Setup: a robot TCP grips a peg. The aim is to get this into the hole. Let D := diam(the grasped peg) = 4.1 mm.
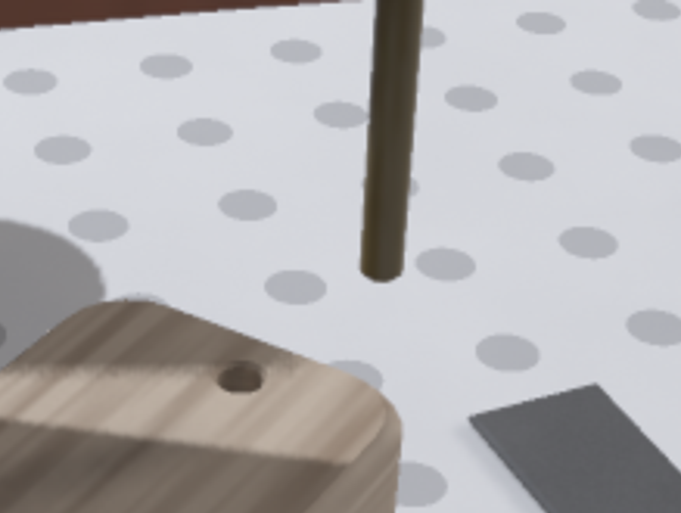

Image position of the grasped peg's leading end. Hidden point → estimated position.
(380, 275)

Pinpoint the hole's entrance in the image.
(240, 376)

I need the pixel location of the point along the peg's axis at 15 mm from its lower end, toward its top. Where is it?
(391, 118)

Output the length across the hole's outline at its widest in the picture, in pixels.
47 px

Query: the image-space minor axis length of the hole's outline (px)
28 px

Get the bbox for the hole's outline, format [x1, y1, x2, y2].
[216, 363, 263, 390]

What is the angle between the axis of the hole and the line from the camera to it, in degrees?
55 degrees

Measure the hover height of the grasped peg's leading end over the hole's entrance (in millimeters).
11.3 mm

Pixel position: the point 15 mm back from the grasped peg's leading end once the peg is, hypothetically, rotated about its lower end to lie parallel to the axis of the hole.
(392, 122)

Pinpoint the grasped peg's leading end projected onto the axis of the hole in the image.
(241, 274)

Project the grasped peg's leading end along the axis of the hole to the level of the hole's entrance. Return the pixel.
(373, 377)

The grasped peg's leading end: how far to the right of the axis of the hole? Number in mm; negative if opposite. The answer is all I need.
+12.8

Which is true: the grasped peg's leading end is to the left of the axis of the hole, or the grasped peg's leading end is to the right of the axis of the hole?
right

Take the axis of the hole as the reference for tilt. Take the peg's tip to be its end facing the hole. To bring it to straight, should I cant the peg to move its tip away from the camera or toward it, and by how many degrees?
Tip away from the camera, 3°

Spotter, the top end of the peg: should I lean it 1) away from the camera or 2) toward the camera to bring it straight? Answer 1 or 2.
2
